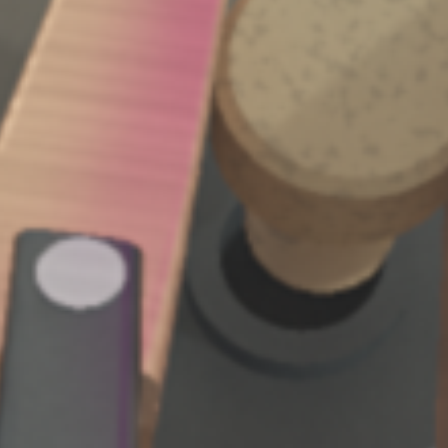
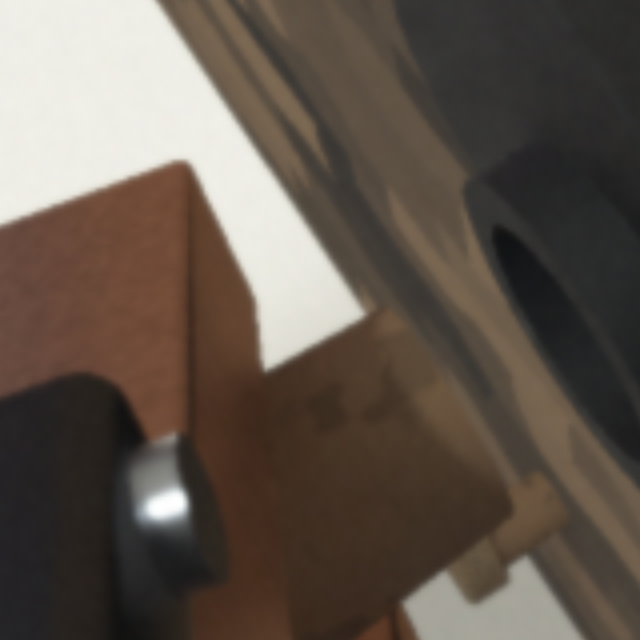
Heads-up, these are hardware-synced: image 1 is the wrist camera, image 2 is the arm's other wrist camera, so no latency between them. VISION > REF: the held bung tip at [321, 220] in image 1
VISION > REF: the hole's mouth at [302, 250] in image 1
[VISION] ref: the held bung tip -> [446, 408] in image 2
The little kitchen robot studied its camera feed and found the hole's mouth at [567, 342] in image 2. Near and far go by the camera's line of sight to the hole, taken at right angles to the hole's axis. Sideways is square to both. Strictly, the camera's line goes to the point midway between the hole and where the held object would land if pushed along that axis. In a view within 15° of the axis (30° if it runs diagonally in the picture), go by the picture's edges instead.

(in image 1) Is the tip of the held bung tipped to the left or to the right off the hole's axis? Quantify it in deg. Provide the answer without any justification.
1.0° right
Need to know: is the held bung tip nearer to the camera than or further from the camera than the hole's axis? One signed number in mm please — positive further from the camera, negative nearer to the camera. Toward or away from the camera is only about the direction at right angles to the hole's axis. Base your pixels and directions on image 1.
-0.2
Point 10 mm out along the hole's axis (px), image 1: [314, 202]
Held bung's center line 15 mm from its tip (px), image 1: [338, 139]
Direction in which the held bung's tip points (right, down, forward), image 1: [-0.19, 0.52, 0.83]
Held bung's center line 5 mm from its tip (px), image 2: [364, 462]
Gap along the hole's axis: 7.3 mm
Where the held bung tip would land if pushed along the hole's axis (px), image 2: [564, 333]
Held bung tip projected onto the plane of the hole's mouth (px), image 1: [312, 254]
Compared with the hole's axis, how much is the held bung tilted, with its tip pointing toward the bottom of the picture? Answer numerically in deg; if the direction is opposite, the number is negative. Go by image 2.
-0.8
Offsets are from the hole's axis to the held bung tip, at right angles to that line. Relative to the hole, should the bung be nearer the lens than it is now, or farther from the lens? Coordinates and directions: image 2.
Farther
